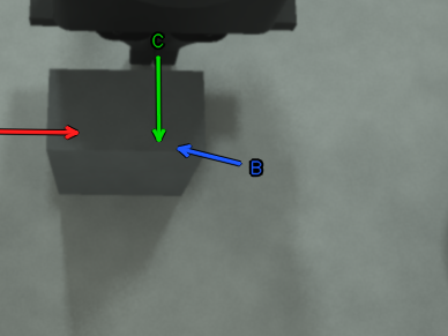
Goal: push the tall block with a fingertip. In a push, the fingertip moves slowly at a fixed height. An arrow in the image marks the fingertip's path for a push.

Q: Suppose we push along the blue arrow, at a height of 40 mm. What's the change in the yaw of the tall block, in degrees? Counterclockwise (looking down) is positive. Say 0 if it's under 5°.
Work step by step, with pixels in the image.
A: The push goes from (239, 163) to (179, 148).
In the image, it goes mostly left.
The center of mass is at (122, 139). Projected to the push's height, it's at (123, 135).
The push's line passes through the center of mass.
Pushing left, through the center of mass, slides it with almost no turn.
Answer: 0
